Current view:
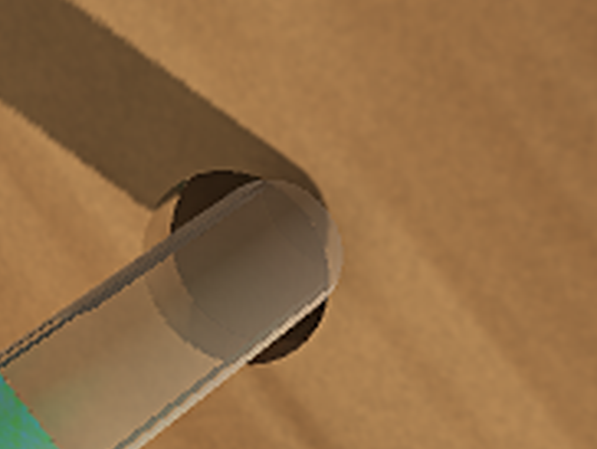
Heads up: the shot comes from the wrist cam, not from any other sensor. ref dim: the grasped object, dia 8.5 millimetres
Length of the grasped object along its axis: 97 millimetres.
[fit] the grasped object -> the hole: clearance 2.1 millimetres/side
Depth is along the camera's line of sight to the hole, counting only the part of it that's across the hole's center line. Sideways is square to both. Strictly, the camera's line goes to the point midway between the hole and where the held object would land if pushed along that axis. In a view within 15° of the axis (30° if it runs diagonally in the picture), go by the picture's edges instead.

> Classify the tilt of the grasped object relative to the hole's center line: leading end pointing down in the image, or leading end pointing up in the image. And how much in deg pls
Down, 1°

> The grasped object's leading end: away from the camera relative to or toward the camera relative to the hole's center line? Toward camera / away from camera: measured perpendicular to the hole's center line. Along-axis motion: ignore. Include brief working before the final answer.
Leading end at (276, 248), hole at (233, 269)
Gap along the axis ≈ 1.7 mm
Pushed straight in, it lands at (288, 238)
Its miss has a component of 62.6 px toward the camera
Scale that way ≈ 14.28 px/mm
Offset = 62.6 / 14.28 = 4.4 mm
=> Toward

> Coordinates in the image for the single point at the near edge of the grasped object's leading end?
(326, 209)

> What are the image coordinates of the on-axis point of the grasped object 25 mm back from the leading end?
(56, 410)

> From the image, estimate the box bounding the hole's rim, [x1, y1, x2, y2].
[142, 170, 329, 364]

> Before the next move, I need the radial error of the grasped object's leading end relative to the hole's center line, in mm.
4.4 mm
